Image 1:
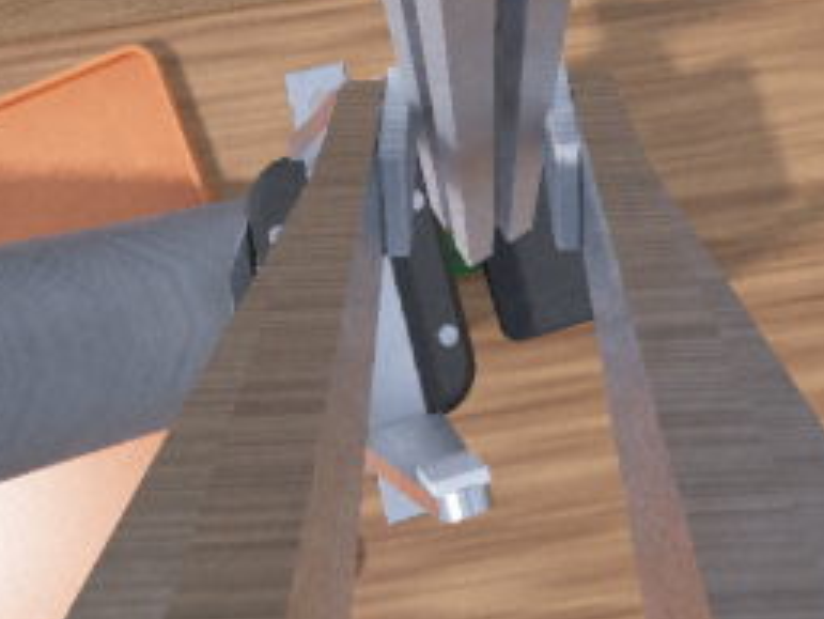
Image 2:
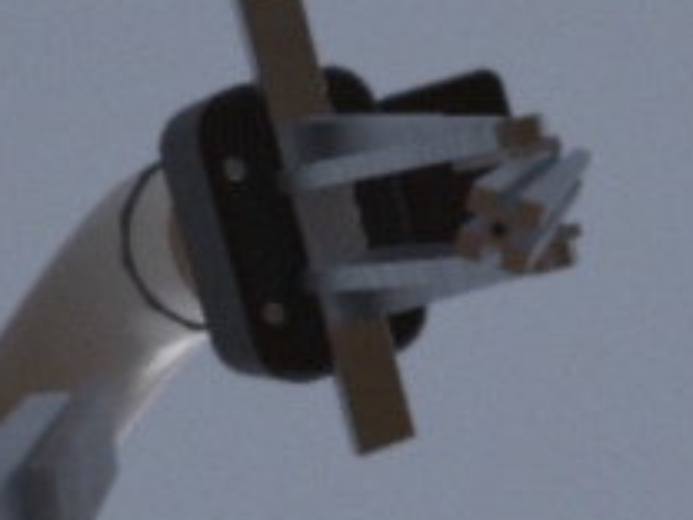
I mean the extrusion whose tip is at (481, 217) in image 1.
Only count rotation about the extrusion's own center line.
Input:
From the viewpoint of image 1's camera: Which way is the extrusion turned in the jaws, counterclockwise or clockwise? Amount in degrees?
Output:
Counterclockwise, 30°
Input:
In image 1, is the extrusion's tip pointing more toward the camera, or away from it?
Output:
Away
